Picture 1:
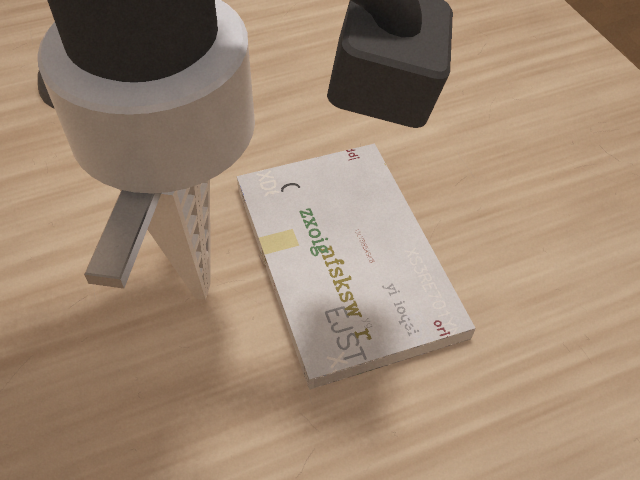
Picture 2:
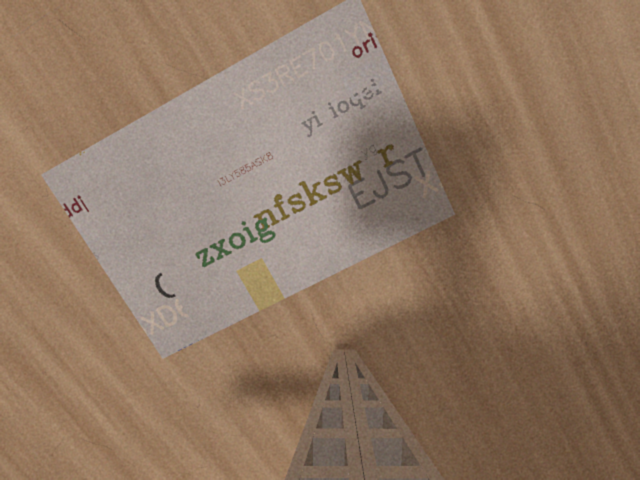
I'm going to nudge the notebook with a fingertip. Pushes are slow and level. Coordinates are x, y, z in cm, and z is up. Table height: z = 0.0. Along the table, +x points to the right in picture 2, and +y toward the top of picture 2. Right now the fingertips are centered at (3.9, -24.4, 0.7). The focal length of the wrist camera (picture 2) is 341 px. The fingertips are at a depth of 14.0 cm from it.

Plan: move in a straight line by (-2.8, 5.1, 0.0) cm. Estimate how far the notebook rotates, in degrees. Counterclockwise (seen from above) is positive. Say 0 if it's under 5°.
0

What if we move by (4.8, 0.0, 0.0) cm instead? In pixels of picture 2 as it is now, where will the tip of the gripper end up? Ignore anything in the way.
(460, 355)
